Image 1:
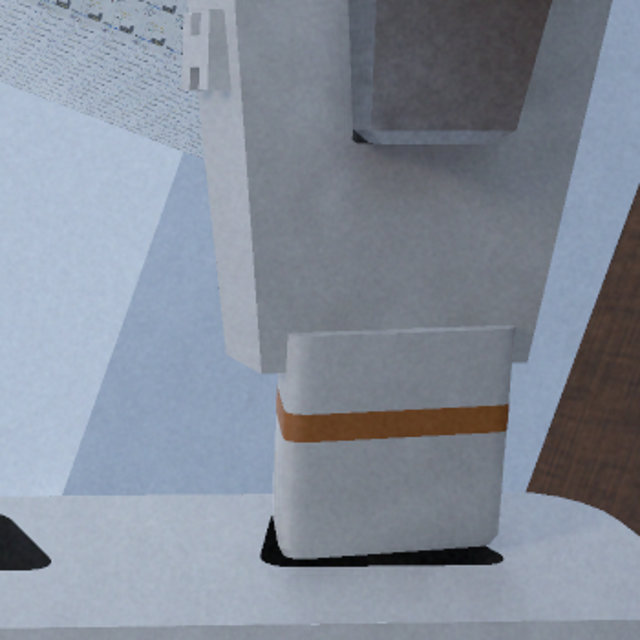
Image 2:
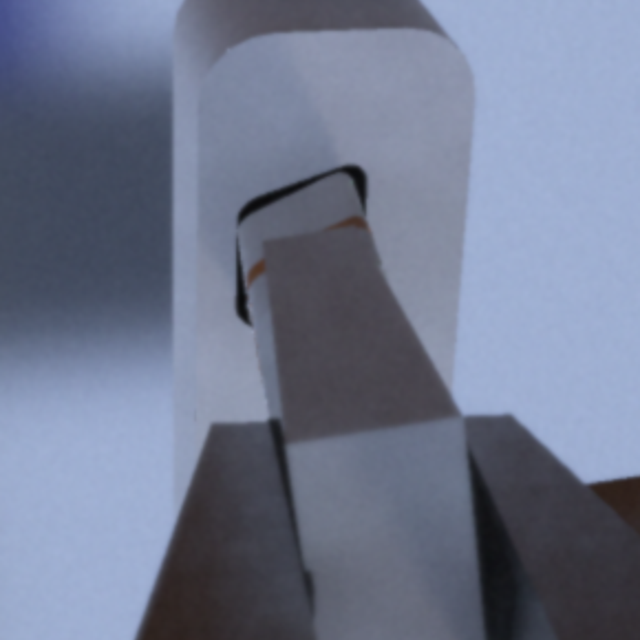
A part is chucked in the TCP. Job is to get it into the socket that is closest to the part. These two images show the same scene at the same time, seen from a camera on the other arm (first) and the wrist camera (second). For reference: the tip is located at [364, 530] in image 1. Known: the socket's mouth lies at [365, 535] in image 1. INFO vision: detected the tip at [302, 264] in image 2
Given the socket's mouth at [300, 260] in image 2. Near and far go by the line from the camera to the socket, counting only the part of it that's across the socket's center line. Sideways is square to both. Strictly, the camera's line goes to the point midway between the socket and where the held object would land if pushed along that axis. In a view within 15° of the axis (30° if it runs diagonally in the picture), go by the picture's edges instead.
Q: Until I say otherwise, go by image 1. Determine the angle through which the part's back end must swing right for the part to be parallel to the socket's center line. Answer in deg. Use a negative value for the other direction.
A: 1
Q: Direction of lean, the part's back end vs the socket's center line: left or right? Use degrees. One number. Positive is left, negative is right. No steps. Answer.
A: 1
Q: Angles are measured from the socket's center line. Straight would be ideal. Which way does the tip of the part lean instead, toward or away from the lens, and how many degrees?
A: Toward the lens, 3°
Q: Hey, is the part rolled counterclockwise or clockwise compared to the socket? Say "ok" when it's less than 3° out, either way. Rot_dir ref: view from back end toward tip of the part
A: Counterclockwise
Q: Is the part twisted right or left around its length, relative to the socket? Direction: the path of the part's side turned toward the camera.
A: Right
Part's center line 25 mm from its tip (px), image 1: [382, 216]
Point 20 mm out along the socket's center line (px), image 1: [385, 290]
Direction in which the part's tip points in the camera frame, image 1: [0.00, 0.98, 0.21]
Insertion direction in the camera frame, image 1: [0.00, 0.96, 0.27]
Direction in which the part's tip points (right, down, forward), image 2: [-0.05, -0.38, 0.92]
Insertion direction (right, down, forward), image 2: [-0.11, -0.38, 0.92]
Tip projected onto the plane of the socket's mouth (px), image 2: [301, 262]
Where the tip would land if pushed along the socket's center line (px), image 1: [364, 536]
